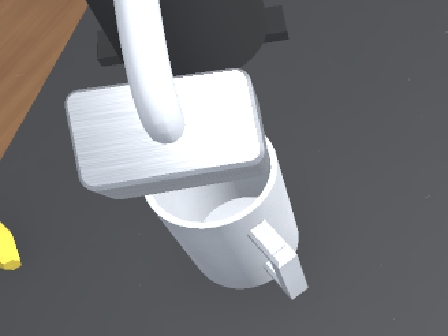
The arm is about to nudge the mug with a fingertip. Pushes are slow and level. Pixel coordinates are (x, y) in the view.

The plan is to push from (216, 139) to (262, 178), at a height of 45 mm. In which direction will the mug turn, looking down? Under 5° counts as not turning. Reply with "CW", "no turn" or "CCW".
CW
